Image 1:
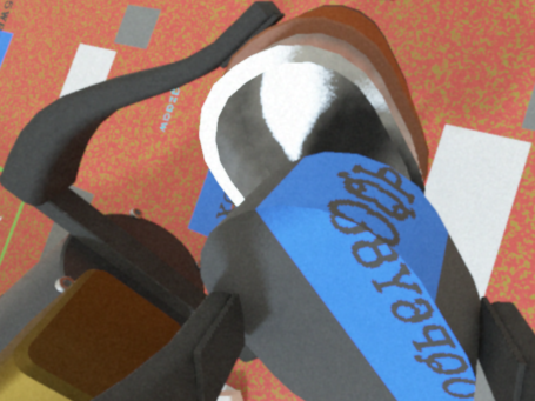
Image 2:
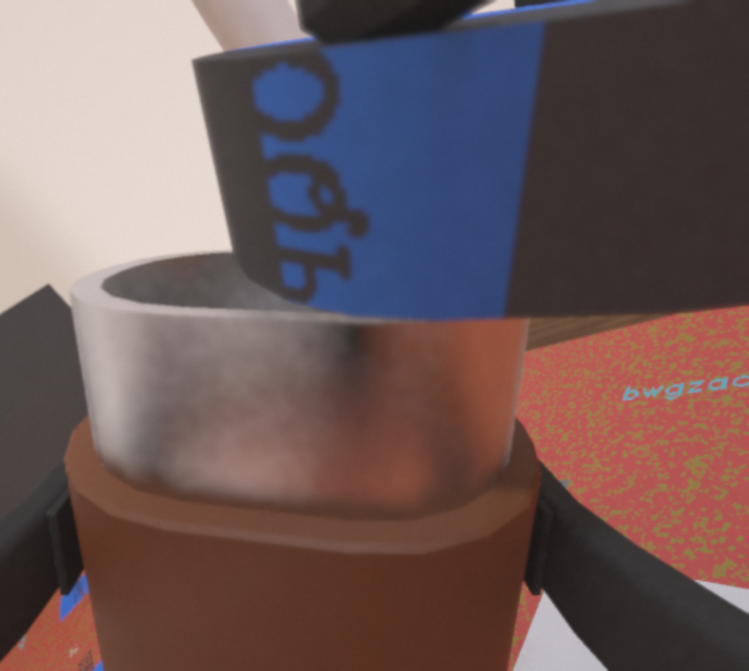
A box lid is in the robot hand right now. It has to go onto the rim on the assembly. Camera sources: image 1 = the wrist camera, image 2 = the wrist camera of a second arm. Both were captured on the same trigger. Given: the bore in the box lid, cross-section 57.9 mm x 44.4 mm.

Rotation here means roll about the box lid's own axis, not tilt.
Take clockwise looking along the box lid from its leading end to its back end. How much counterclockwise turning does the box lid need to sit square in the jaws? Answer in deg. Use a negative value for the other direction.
33
